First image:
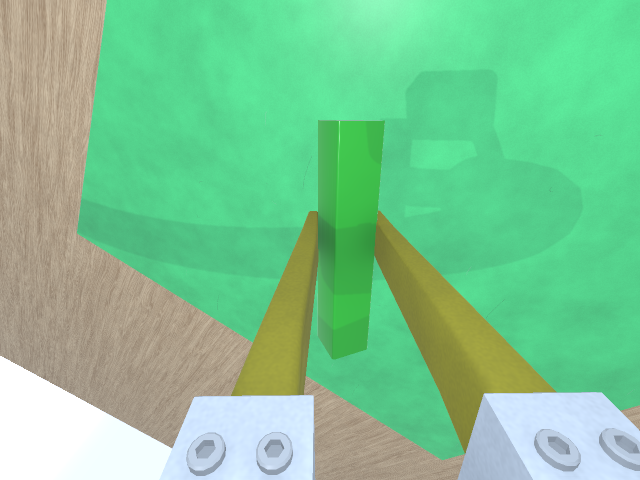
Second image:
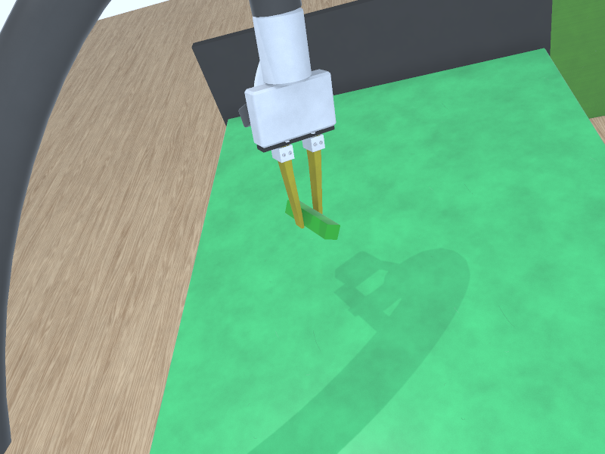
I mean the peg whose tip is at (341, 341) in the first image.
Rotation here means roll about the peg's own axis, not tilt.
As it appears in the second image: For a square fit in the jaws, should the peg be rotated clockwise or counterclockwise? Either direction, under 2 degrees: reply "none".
counterclockwise
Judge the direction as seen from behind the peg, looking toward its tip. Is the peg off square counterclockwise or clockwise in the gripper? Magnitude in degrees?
23 degrees counterclockwise
